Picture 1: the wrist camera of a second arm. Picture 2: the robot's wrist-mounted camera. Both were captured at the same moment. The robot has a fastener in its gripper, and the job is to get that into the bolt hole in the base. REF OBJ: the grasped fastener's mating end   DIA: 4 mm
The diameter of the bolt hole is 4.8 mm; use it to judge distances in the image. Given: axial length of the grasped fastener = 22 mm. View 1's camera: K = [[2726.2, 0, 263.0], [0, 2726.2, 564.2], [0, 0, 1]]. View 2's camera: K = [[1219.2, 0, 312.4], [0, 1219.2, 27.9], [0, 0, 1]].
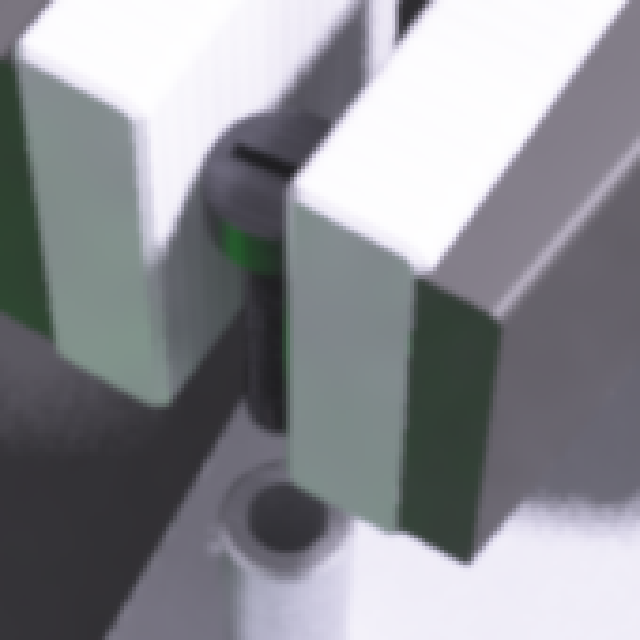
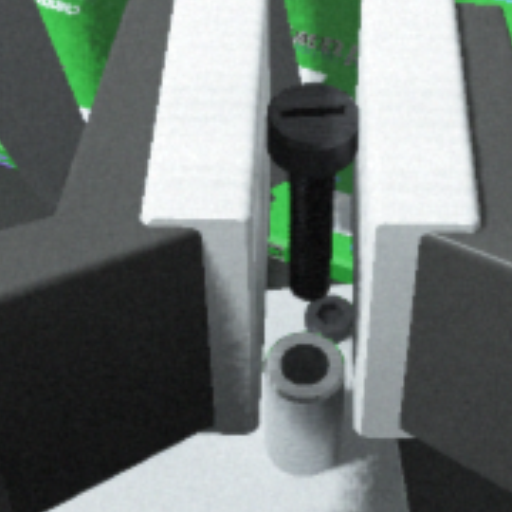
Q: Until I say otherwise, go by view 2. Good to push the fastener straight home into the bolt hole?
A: Yes. It's lined up and straight, so guide it straight in.
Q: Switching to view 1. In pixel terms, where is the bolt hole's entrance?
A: (287, 517)
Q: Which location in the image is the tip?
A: (281, 406)
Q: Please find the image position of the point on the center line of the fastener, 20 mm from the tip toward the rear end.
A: (281, 193)
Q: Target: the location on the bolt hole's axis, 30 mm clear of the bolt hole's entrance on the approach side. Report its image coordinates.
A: (288, 223)
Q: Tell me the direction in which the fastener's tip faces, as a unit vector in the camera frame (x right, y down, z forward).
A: [0.01, 0.46, 0.89]
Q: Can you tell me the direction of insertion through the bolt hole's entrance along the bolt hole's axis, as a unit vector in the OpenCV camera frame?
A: [0.01, 0.46, 0.89]
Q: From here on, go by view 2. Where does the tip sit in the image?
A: (309, 284)
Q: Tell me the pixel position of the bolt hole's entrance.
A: (304, 364)
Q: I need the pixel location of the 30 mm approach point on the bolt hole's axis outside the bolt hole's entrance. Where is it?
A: (308, 152)
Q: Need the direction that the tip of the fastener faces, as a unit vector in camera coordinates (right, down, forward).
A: [-0.01, 0.76, 0.65]
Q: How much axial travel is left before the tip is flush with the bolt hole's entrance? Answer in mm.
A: 12.5 mm
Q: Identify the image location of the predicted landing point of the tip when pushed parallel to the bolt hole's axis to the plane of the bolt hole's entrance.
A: (308, 363)
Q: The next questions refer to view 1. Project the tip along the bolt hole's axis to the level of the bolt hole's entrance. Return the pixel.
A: (281, 515)
